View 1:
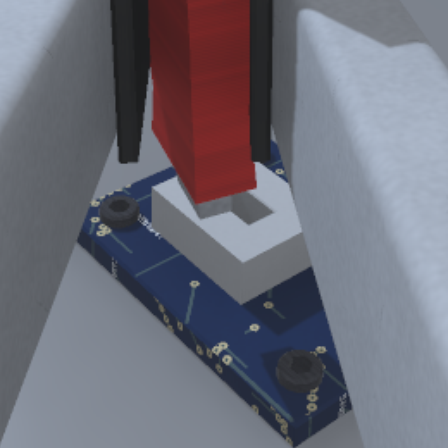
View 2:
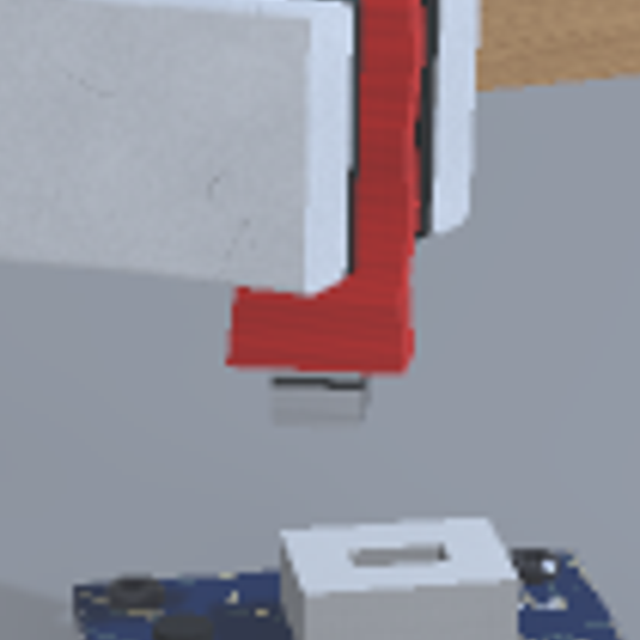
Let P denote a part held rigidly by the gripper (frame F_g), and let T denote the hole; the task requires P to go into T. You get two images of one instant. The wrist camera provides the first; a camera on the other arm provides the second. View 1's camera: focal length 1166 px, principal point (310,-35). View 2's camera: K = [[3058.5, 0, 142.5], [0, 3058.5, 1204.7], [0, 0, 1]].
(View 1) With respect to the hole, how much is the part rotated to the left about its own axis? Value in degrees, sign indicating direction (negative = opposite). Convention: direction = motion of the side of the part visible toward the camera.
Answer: +18
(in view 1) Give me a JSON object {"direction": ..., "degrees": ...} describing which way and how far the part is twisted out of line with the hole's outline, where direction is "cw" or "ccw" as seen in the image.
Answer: {"direction": "cw", "degrees": 18}
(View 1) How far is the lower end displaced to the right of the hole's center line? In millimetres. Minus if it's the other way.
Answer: -4.8
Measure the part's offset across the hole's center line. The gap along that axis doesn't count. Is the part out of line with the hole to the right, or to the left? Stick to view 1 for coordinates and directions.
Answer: left
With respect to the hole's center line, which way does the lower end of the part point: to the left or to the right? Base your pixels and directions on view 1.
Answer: Right
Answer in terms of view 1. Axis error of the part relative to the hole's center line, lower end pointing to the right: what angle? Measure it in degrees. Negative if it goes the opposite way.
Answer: +3
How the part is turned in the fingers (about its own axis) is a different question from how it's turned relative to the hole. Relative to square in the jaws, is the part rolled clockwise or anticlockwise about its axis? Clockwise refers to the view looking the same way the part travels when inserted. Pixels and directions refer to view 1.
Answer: Anticlockwise
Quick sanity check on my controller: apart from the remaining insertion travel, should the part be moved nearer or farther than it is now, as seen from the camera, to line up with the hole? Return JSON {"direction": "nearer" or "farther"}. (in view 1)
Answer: {"direction": "farther"}
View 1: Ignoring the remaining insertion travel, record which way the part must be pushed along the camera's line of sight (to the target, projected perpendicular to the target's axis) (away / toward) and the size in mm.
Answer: Away, 11.3 mm
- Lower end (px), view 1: (204,196)
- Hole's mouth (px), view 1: (241,201)
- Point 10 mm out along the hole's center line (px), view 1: (244,139)
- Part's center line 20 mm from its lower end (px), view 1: (198,56)
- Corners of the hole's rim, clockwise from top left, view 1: (208,191), (234,179), (274,211), (248,224)
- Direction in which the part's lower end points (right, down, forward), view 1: [-0.01, 0.90, 0.44]
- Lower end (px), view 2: (319,422)
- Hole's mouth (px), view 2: (397,554)
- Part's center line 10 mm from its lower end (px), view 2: (321,314)
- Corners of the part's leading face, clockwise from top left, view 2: (281,414), (364,418), (358,430), (274,426)
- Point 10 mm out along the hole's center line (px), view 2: (399,449)
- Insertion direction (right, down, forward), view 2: [0.03, 0.83, 0.56]
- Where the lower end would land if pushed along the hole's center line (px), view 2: (319,515)
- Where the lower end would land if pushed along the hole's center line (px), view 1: (202,255)
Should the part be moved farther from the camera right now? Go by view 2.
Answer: No
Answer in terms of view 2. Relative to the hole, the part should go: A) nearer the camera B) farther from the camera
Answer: A
